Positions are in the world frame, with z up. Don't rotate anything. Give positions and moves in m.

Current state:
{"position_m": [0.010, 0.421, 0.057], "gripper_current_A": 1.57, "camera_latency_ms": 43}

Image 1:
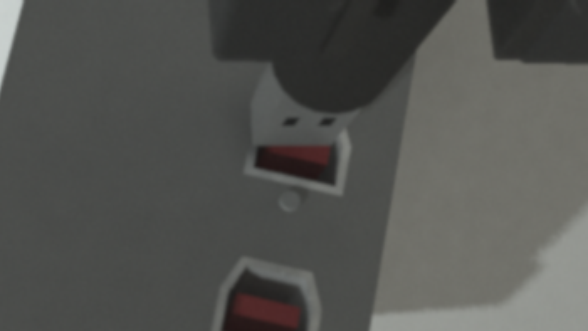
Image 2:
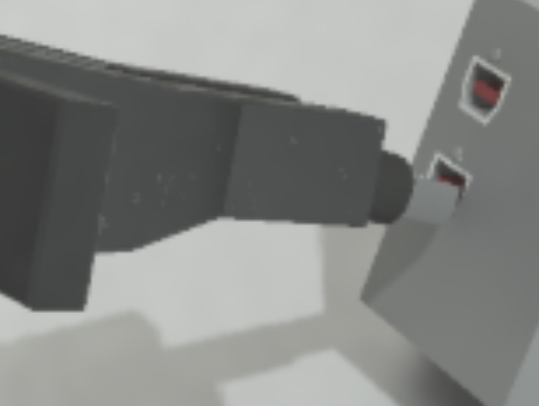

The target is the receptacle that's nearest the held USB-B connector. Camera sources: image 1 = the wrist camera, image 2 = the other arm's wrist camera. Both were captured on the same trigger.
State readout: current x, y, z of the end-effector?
[0.010, 0.421, 0.057]
